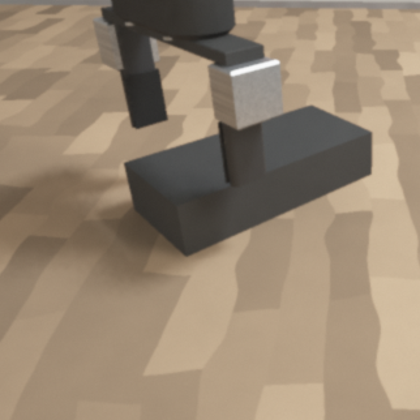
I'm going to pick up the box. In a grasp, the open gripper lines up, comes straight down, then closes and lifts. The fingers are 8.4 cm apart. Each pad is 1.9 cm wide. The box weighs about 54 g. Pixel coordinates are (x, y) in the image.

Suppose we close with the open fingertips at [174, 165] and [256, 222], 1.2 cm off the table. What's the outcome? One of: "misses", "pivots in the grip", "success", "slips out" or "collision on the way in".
success
